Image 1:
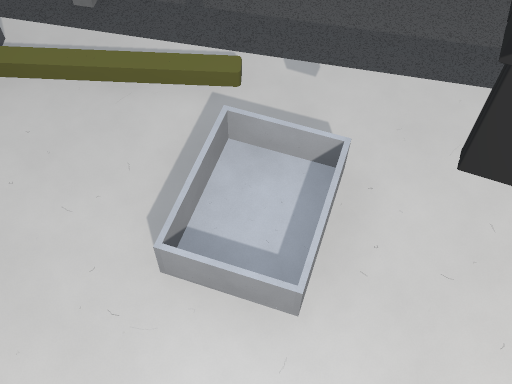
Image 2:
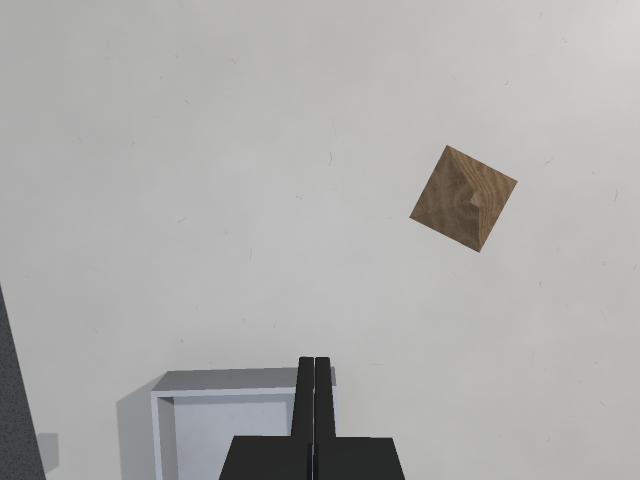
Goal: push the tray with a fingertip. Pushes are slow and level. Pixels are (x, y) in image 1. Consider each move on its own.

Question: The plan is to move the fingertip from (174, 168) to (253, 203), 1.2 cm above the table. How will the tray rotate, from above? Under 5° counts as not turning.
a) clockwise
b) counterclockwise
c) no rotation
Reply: c

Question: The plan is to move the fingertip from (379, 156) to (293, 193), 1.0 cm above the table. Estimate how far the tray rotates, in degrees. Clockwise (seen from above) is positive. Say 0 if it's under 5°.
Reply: -16

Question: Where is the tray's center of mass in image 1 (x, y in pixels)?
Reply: (258, 207)
